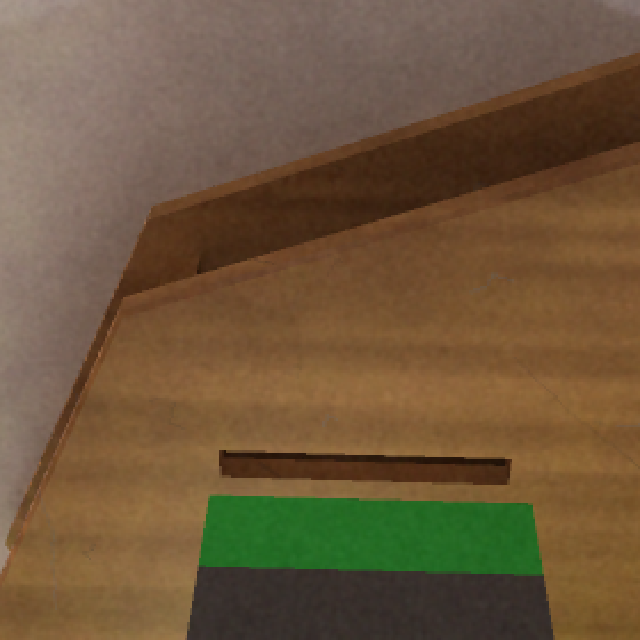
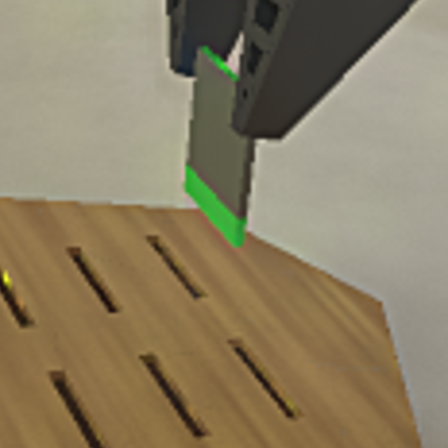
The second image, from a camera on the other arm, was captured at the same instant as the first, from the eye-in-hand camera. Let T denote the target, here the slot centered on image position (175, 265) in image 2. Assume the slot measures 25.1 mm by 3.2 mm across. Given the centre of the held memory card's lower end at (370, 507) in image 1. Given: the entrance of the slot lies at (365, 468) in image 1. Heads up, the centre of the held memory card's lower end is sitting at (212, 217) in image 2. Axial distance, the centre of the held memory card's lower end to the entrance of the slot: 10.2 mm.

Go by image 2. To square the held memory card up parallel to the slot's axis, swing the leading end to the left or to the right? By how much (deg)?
0 degrees
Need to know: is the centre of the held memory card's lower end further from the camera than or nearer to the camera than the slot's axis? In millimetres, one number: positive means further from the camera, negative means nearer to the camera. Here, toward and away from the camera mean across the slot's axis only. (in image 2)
3.2
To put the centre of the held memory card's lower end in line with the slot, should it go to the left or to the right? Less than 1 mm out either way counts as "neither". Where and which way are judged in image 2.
Left
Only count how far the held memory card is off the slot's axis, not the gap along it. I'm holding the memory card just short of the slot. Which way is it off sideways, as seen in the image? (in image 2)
Right.
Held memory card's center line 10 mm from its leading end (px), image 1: (370, 629)
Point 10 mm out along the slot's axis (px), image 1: (364, 568)
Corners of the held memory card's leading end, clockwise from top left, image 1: (209, 492), (531, 501), (528, 520), (210, 512)
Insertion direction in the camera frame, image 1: [0.00, -0.48, 0.88]
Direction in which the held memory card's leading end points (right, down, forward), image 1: [0.00, -0.48, 0.88]
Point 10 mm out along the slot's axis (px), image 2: (179, 222)
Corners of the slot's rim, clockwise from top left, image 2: (144, 236), (158, 234), (208, 296), (193, 299)
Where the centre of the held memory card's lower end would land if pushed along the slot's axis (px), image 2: (207, 260)
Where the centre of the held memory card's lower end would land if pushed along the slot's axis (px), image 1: (370, 406)
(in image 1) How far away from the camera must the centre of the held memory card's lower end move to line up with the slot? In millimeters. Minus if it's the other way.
7.2
